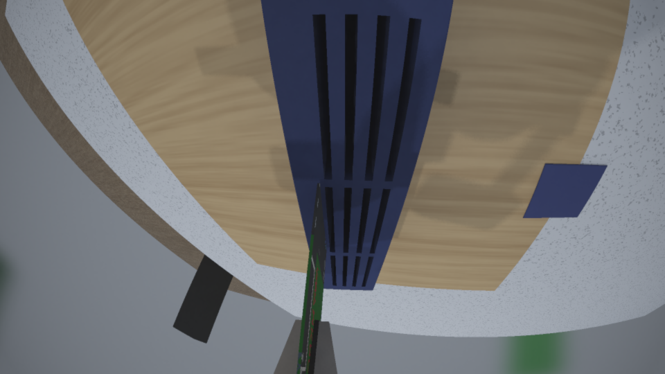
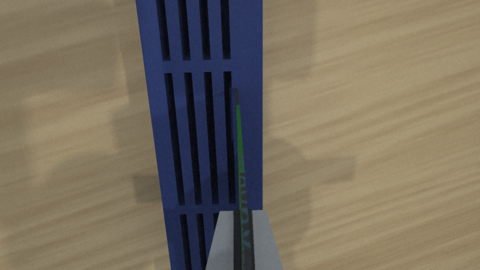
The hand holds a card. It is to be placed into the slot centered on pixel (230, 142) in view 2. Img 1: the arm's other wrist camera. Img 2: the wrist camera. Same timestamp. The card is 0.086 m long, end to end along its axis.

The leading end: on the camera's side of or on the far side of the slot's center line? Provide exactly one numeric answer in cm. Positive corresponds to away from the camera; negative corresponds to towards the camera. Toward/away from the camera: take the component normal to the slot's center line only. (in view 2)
0.48
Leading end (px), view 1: (322, 222)
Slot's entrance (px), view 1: (330, 226)
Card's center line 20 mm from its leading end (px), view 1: (318, 265)
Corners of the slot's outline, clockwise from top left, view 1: (324, 187), (332, 187), (335, 252), (329, 252)
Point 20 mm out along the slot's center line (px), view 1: (327, 267)
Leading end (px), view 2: (238, 155)
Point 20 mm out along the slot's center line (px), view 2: (229, 167)
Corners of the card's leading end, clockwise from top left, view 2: (235, 91), (238, 91), (241, 210), (239, 210)
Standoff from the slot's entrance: 0.12 cm
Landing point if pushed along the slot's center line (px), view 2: (238, 153)
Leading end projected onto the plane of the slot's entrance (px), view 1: (323, 220)
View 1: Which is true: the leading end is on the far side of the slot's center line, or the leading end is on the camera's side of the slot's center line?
Camera's side
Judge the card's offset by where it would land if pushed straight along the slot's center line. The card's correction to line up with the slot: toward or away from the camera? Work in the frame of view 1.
Away
